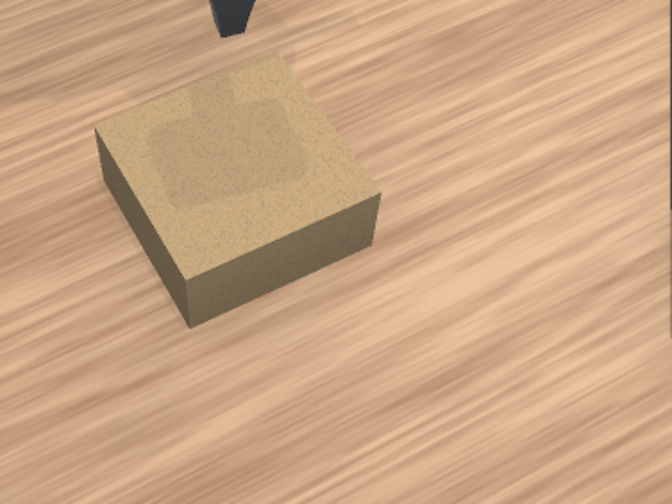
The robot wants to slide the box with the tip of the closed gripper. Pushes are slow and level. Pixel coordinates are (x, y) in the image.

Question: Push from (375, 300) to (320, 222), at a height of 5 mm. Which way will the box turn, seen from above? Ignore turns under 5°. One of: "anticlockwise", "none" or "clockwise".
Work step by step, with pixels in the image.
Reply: In the image, it goes mostly up.
The center of mass is at (234, 186). Projected to the push's height, it's at (234, 203).
The push's line passes right of the center of mass.
Pushing up, right of the center of mass, turns it counterclockwise.
Answer: anticlockwise
